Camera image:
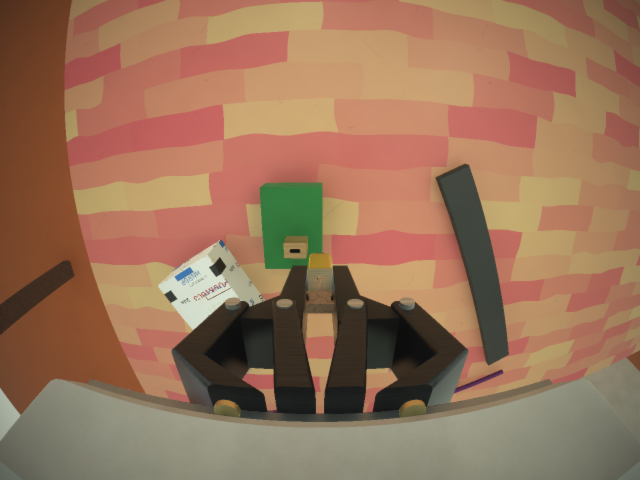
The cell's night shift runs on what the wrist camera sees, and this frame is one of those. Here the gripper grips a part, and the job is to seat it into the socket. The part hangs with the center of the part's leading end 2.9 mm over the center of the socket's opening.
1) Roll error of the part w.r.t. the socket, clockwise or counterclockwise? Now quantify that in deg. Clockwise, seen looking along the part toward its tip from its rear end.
Can't tell exactly from this view: somewhere between 20 degrees clockwise and 9 degrees counterclockwise. I'd look again from closer, or from another side.
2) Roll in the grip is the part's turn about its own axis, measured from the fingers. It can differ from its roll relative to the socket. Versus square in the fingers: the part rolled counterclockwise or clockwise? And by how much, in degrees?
Hard to tell from this view: somewhere between 13 degrees clockwise and 15 degrees counterclockwise. I'd look again from closer, or from another side.
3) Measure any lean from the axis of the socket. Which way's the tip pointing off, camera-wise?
Away from the camera.
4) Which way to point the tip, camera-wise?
Toward the camera.
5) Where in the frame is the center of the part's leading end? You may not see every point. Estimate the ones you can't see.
(320, 253)
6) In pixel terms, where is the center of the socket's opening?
(295, 251)
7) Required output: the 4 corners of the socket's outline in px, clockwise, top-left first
(289, 249), (300, 249), (300, 252), (290, 252)
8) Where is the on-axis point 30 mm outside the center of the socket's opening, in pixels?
(288, 275)
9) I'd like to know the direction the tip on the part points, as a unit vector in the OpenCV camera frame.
[0.00, -0.22, 0.98]
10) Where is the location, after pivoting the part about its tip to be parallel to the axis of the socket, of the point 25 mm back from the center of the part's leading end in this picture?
(319, 274)
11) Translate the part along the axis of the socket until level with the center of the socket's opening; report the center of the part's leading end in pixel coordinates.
(320, 251)
